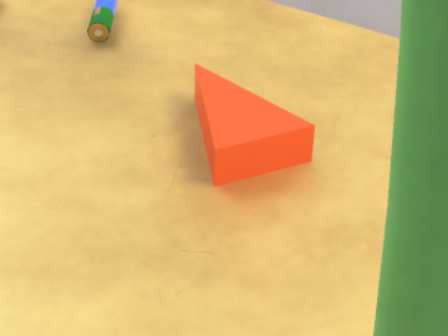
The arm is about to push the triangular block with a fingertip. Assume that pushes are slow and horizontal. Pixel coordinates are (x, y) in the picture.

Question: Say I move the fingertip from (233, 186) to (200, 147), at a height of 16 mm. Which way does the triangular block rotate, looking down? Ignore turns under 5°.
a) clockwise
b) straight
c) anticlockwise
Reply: a
